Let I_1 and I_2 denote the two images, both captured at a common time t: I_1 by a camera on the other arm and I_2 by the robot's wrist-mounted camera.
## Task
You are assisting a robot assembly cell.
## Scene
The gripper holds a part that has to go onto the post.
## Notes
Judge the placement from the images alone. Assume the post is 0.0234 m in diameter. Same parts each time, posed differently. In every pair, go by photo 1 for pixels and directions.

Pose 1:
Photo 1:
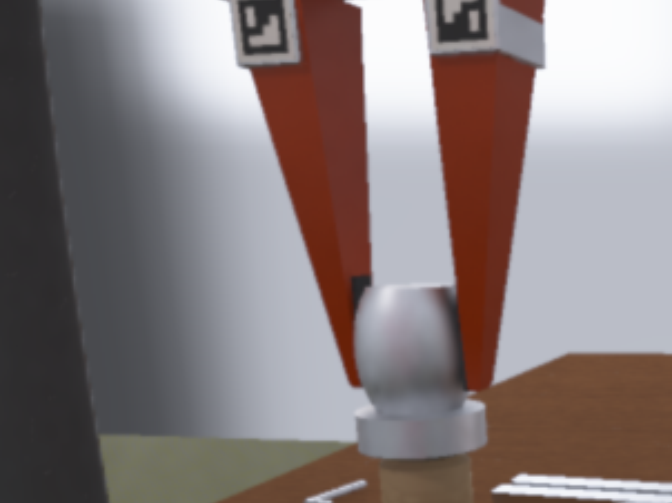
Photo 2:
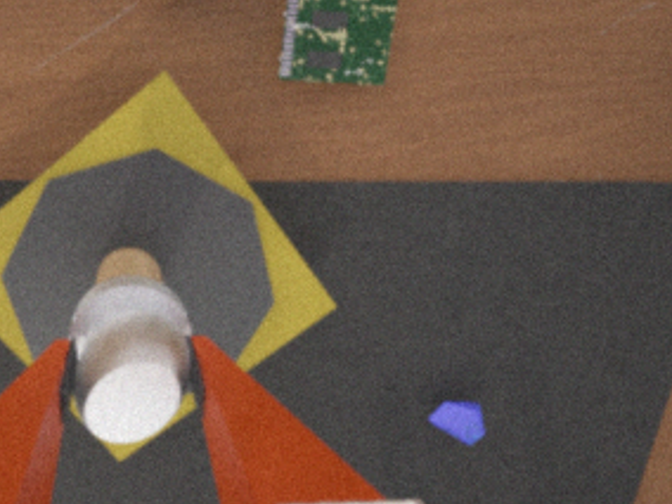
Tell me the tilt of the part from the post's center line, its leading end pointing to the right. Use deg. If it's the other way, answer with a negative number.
0
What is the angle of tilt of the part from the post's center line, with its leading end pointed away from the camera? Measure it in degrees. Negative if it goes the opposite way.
0
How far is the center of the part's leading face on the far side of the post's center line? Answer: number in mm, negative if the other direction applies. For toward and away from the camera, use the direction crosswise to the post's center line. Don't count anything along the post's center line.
0.0
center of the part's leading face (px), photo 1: [423, 445]
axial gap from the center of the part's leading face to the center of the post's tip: 2.1 mm

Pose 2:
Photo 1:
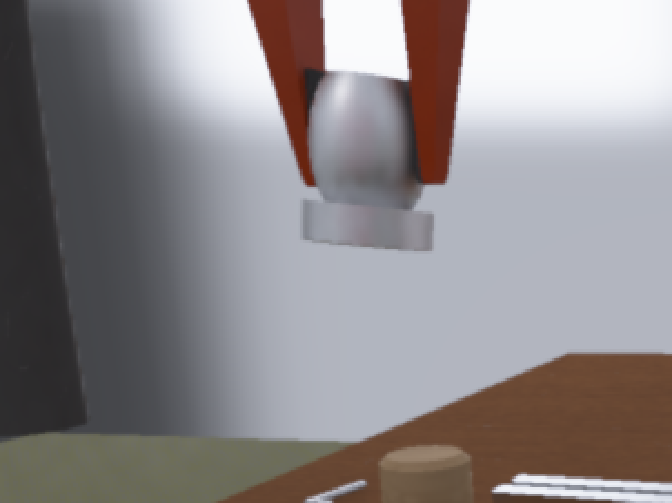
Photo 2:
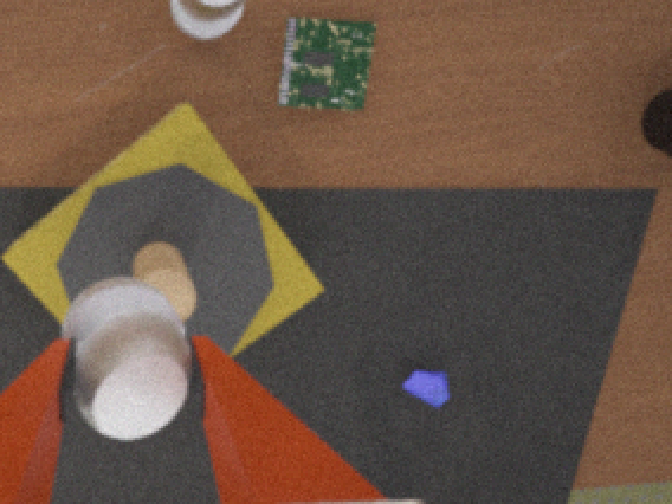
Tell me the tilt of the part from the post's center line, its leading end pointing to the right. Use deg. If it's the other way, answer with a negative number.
-7
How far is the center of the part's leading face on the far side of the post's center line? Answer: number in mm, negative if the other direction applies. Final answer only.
+15.9
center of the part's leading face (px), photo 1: [367, 245]
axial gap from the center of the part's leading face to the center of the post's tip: 53.0 mm

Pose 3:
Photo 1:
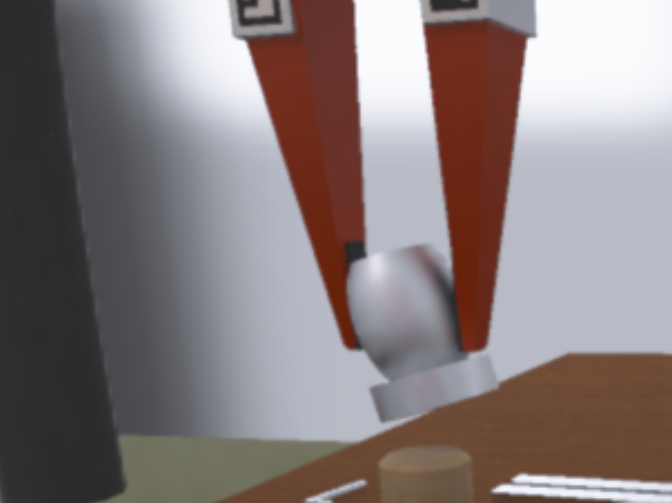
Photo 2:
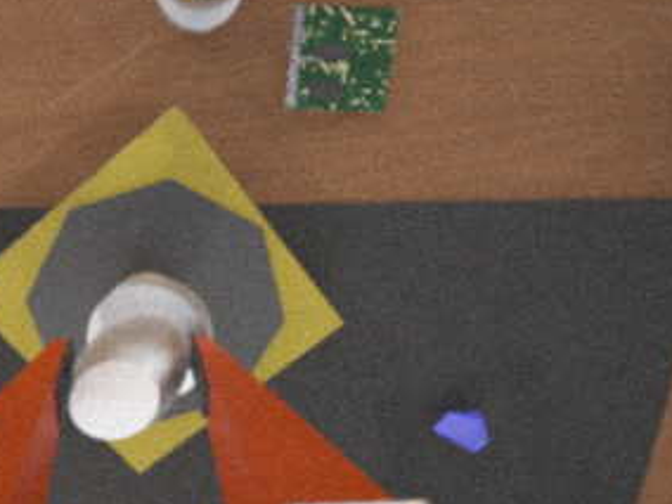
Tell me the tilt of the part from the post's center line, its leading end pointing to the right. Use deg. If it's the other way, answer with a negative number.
+13
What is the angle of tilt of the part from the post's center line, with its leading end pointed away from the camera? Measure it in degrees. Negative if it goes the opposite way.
-7
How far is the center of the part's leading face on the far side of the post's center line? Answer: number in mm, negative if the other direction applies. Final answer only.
+9.1
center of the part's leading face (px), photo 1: [440, 405]
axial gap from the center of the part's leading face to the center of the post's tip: 11.0 mm

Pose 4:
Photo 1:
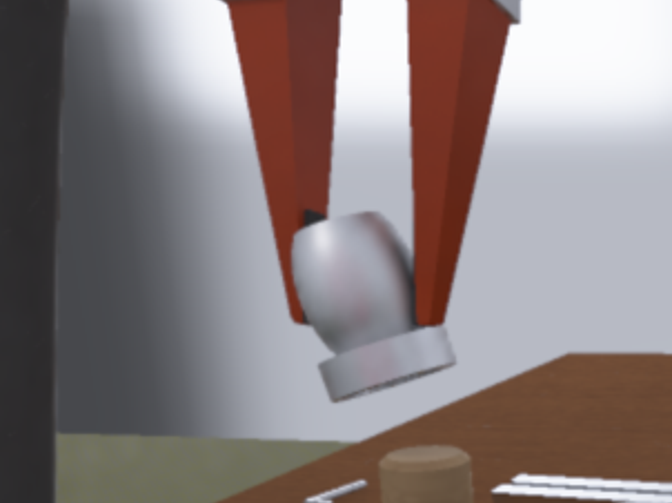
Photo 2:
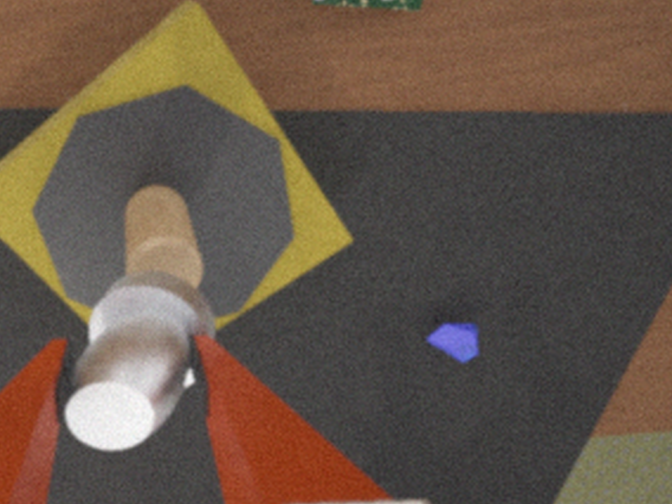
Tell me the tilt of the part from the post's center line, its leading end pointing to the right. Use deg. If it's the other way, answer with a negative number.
+15
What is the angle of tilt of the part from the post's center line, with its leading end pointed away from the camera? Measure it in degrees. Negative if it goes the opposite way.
-11
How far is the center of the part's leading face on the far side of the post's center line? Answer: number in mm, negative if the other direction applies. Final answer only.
-2.9
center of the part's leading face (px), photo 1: [395, 383]
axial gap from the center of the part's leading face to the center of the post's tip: 19.3 mm
